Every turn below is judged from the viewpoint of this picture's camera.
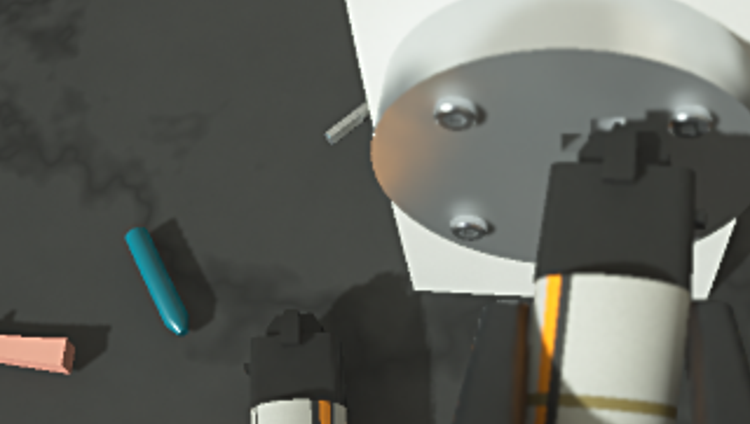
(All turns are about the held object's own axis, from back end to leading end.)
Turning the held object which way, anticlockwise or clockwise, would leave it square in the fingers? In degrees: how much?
clockwise, 7°

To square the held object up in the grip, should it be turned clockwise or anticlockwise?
clockwise
